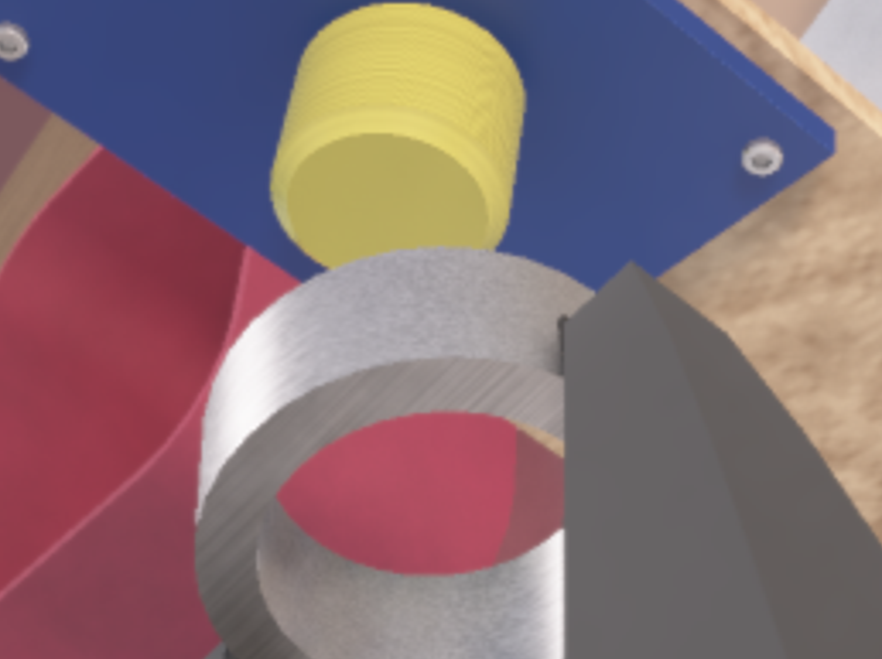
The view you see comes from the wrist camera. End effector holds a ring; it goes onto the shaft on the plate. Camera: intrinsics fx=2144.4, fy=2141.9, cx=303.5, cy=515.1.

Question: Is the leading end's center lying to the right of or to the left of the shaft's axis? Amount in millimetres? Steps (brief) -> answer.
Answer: Leading end at (435, 443), shaft at (386, 212)
Gap along the axis ≈ 35.7 mm
Pushed straight on, it lands at (477, 180)
Its miss has a component of 83.2 px right
Scale that way ≈ 9.9 px/mm
Offset = 83.2 / 9.9 = 8.4 mm
Answer: Right, 8.4 mm
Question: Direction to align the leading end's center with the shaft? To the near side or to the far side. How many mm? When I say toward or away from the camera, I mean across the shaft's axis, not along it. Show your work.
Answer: Leading end at (435, 443), shaft at (386, 212)
Gap along the axis ≈ 35.7 mm
Pushed straight on, it lands at (477, 180)
Its miss has a component of 47.3 px to the near side
Scale that way ≈ 7.45 px/mm
Offset = 47.3 / 7.45 = 6.3 mm
Answer: Far side, 6.3 mm
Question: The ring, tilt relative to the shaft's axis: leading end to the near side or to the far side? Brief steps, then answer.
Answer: Leading end at (435, 443)
10 mm back along its center line: (439, 513)
If it were straight, that would be at (421, 529)
The difference has a component of 15.5 px to the near side
At about 7.42 px/mm, that's 15.5 / 7.42 = 2.1 mm
Its back end leans asin(2.1 / 10) = 12° that way, so its leading end points to the far side
Answer: Far side
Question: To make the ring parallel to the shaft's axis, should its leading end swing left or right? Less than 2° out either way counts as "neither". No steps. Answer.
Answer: Right
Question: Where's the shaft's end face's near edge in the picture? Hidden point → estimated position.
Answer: (399, 134)
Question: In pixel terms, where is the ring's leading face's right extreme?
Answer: (662, 466)
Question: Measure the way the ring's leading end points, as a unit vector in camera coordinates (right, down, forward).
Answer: [0.01, -0.63, 0.78]
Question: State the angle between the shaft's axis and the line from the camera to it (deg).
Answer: 42°
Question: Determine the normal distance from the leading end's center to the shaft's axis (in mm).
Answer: 10.5 mm
